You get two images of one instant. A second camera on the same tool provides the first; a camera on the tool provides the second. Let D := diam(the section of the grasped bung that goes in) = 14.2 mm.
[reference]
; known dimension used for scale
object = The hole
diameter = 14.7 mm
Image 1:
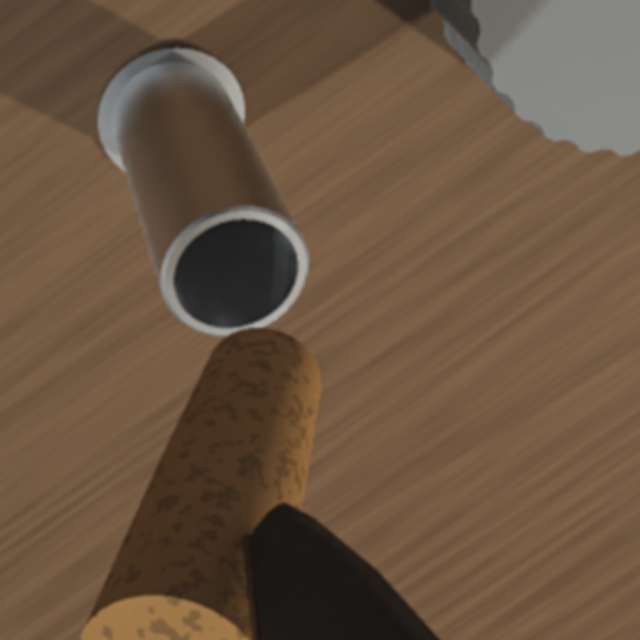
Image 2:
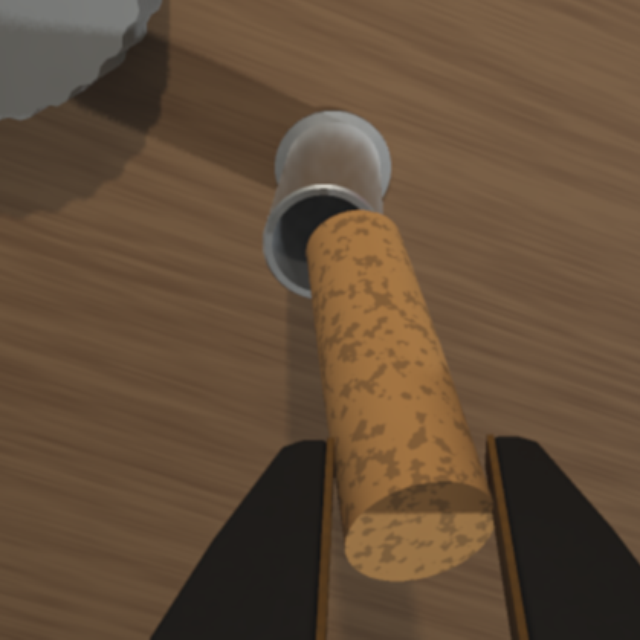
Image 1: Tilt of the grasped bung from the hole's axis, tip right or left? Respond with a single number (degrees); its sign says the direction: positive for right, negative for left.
21

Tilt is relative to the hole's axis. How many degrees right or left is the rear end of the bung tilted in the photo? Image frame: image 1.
21° left.

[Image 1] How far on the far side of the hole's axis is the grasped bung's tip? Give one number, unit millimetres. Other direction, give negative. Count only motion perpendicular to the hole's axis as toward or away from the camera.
5.5

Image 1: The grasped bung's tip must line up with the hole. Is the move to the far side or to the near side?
near side

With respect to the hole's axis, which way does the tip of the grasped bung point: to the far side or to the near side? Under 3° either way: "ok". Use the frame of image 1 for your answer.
far side

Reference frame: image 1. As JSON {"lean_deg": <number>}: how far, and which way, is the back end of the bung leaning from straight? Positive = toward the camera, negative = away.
{"lean_deg": 12}
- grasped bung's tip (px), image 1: [263, 378]
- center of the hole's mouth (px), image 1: [236, 274]
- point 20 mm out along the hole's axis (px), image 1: [279, 378]
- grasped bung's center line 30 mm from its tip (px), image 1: [204, 564]
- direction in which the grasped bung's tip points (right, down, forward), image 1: [0.17, -0.38, 0.91]
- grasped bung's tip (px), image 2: [354, 248]
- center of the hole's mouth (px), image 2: [323, 244]
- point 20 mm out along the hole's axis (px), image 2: [317, 296]
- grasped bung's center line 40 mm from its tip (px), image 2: [416, 510]
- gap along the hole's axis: 12.2 mm
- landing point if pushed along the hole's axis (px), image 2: [355, 220]
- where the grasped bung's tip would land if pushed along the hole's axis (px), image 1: [239, 316]
